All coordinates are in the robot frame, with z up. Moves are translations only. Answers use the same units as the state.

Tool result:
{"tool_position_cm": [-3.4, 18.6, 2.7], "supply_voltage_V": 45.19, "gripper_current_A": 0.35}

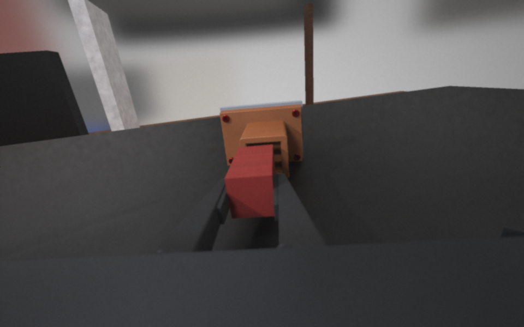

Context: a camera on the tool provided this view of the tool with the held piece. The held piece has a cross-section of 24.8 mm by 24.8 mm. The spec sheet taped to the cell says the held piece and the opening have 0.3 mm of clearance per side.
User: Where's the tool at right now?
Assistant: [-3.4, 18.6, 2.7]
